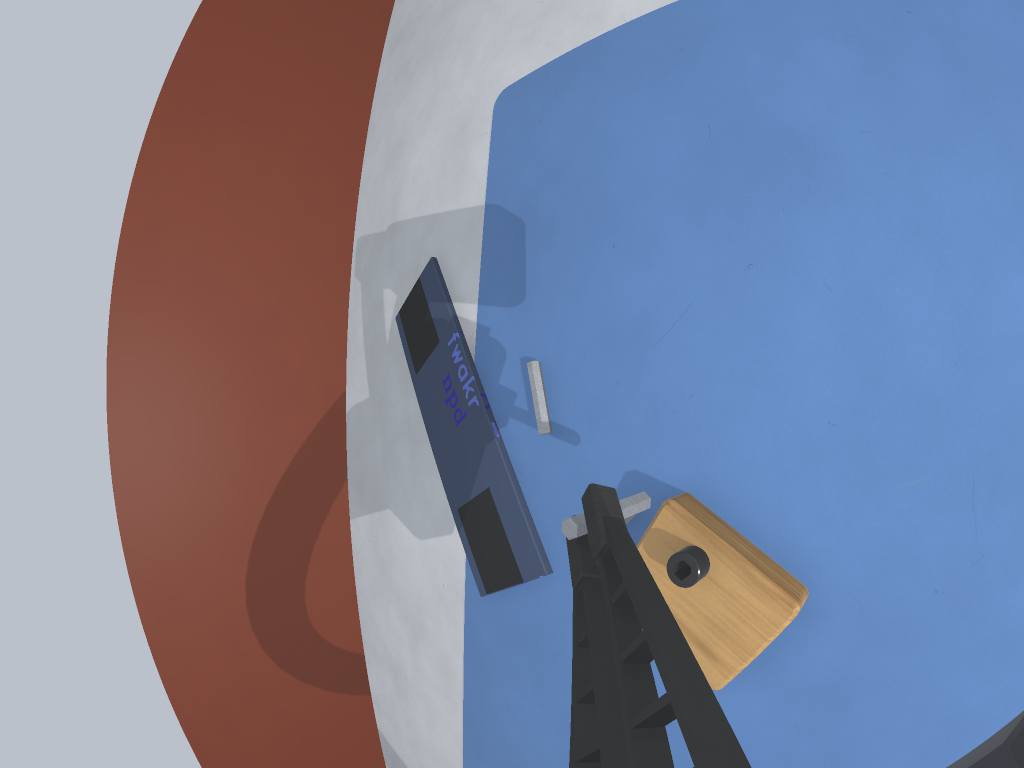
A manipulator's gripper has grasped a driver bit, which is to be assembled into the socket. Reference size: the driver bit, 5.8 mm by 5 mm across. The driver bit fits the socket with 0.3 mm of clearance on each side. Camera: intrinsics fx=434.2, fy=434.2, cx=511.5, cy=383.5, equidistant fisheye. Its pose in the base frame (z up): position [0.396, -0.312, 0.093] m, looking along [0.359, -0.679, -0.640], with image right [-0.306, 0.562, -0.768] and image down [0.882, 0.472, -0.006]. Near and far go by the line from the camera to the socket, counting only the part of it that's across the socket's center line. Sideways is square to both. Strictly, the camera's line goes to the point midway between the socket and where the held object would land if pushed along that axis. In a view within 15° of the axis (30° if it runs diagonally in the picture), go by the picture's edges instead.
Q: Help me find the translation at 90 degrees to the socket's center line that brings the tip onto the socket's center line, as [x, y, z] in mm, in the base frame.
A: [11.7, 20.2, 0.0]
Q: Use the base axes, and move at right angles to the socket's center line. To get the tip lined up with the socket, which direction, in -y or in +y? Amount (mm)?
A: +y, 20.2 mm
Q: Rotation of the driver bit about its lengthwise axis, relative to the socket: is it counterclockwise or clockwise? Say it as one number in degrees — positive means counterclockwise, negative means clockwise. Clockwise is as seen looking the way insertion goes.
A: -3
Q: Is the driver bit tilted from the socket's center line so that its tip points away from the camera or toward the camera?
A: toward
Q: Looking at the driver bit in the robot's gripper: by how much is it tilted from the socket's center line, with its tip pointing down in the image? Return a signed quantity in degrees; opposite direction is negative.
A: -1
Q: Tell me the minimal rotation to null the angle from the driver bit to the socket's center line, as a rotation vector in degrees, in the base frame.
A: [-1, -3, 0]
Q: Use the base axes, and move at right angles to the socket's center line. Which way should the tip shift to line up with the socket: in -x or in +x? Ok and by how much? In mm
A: +x, 11.7 mm
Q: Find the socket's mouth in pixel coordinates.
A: [682, 570]
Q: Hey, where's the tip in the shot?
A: [644, 500]
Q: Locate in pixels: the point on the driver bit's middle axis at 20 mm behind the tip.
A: [598, 518]
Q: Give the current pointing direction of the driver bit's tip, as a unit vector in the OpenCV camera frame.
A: [0.79, -0.03, 0.62]
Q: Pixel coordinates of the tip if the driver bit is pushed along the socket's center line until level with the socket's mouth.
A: [651, 498]
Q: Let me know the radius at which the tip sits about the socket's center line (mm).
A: 23.3 mm
